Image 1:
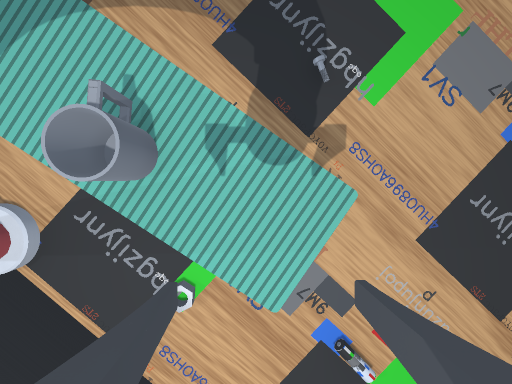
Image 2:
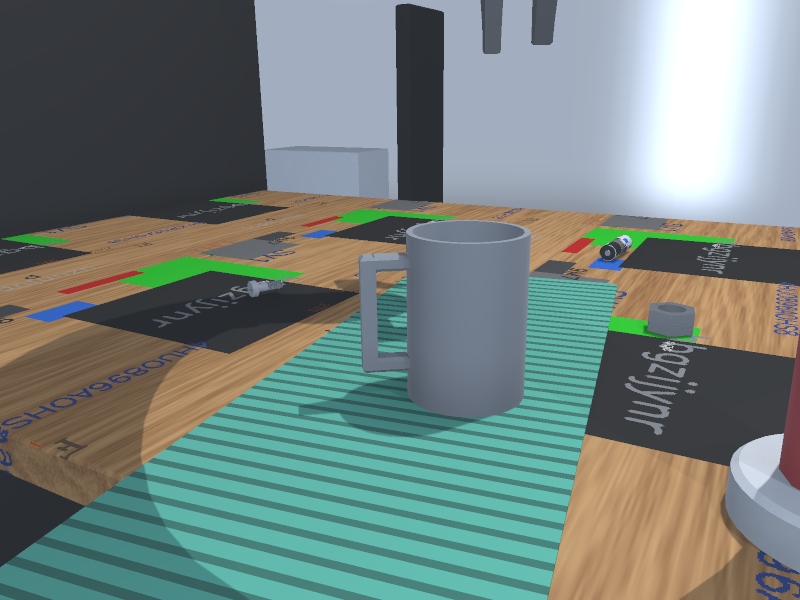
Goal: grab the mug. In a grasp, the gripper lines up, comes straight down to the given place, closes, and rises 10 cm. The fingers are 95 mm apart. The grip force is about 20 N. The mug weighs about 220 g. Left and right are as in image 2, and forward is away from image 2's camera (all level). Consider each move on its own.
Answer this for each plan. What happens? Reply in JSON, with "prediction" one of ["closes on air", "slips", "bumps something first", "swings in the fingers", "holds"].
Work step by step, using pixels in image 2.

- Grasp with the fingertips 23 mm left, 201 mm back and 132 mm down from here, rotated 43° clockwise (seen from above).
Open fingertips: (492, 296) and (550, 257)
Their height above the table: 79 mm
Way in: clear.
The fingers overlap it by 22 mm from their tips.
They meet a corner or a slope.
That's too steep for friction to hold.
Answer: {"prediction": "slips"}

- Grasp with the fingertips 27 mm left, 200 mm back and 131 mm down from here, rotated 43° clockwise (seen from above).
Open fingertips: (483, 294) and (543, 255)
Their height above the table: 80 mm
Way in: clear.
The fingers overlap it by 21 mm from their tips.
They meet a corner or a slope.
That's too steep for friction to hold.
Answer: {"prediction": "slips"}

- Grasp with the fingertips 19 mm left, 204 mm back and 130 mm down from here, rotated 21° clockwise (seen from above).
Open fingertips: (537, 297) and (527, 253)
Their height above the table: 81 mm
Way in: clear.
The fingers overlap it by 20 mm from their tips.
They meet a corner or a slope.
That's too steep for friction to hold.
Answer: {"prediction": "slips"}

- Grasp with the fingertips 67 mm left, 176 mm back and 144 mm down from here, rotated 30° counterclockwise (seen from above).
Open fingertips: (388, 272) and (504, 301)
Their height above the table: 66 mm
Way in: a finger hits the mug at (513, 240).
Answer: {"prediction": "bumps something first"}

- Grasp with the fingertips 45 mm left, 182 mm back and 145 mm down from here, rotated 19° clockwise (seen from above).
Open fingertips: (481, 313) and (479, 269)
Their height above the table: 66 mm
Way in: clear.
The fingers overlap it by 35 mm from their tips.
Width at the pads: 71 mm
Once gripped, the pads press on it head-on.
Weight: about 220 g
Center of mass: (455, 323), 15 mm horizontally from the middle of where it's gripped
The pads can hold that.
Answer: {"prediction": "holds"}

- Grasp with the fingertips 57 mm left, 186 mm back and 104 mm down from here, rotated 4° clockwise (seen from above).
Open fingertips: (442, 209) and (486, 239)
Their height above the table: 106 mm
Way in: clear.
Between the pads: nothing. They close 5 mm short of it.
Answer: {"prediction": "closes on air"}
